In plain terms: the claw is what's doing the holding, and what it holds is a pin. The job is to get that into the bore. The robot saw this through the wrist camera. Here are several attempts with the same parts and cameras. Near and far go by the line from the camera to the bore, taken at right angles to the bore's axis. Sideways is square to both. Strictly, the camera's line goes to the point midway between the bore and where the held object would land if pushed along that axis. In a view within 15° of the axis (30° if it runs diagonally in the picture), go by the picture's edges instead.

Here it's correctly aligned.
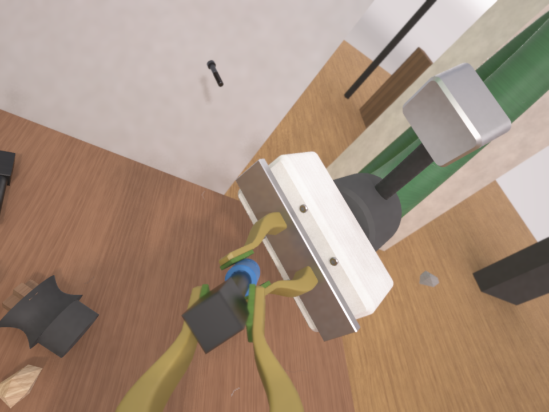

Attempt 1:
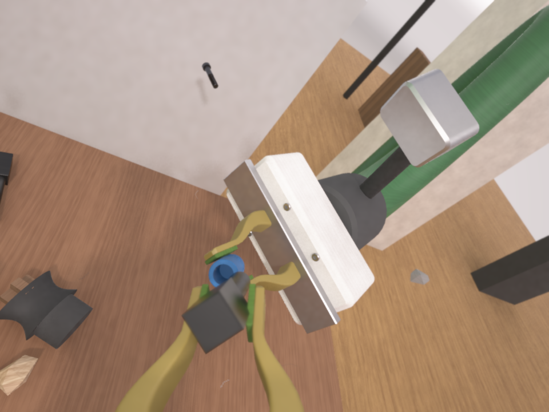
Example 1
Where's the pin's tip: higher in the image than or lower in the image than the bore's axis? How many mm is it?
lower, 1.3 mm

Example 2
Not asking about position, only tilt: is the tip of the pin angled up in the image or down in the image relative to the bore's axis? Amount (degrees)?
0°
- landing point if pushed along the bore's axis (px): (242,277)

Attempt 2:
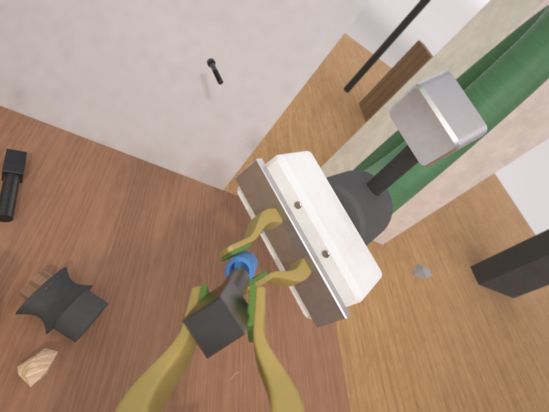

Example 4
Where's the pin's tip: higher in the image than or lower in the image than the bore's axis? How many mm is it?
lower, 0.1 mm

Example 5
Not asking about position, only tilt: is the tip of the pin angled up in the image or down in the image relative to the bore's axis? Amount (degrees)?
up, 2°
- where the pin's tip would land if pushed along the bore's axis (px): (243,271)

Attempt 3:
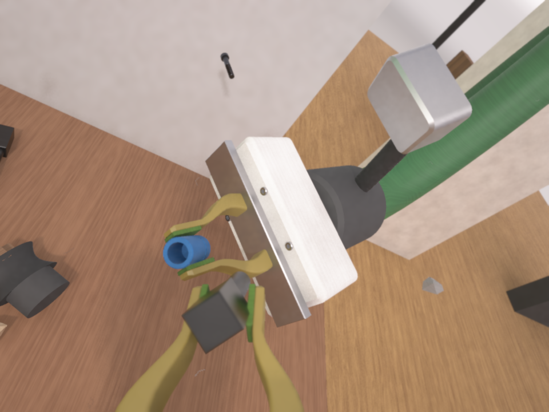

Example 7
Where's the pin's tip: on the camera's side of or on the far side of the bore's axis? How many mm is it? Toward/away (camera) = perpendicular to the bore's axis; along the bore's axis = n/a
camera's side, 21.3 mm

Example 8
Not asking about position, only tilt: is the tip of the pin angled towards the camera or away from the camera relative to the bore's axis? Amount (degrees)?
away, 5°
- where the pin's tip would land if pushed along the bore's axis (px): (239,282)

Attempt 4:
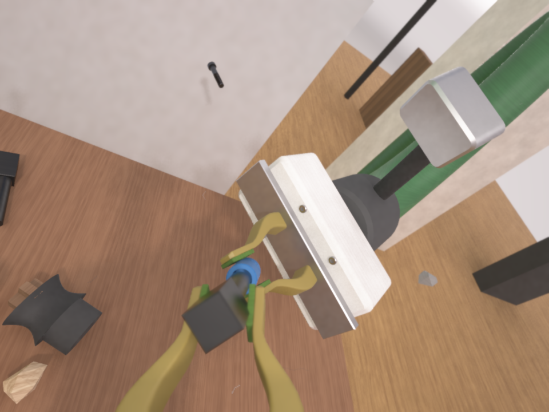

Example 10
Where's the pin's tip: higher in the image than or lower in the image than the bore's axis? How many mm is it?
lower, 0.1 mm

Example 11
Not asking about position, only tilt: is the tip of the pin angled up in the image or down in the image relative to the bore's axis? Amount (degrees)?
0°
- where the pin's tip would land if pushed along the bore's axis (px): (241,279)
